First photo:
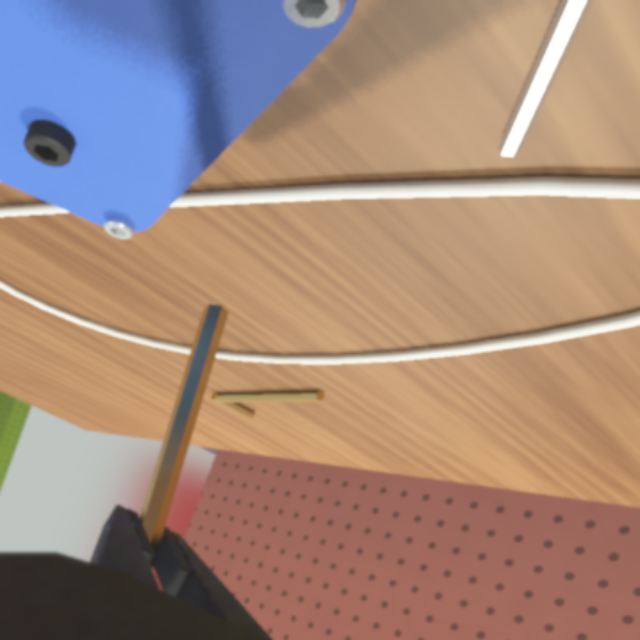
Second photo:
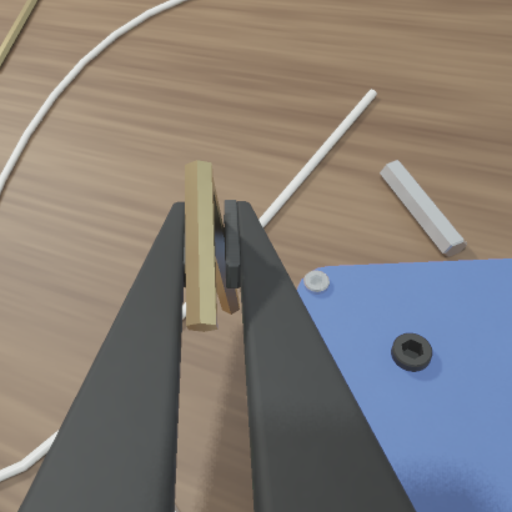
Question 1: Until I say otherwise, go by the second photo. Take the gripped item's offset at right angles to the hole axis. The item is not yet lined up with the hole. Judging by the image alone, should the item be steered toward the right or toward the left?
Toward the right
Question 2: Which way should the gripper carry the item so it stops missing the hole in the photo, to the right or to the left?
It should carry it to the right.
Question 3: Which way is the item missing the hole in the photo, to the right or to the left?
It's missing it to the left.
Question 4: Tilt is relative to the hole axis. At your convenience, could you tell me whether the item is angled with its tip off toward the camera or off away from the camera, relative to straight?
Away
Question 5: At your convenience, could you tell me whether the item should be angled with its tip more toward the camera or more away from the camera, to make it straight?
Toward
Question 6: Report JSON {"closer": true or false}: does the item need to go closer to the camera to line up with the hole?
{"closer": true}
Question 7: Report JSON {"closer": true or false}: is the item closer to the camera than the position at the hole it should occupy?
{"closer": false}
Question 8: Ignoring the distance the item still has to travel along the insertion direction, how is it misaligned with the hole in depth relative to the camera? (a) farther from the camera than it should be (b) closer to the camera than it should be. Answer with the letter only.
a
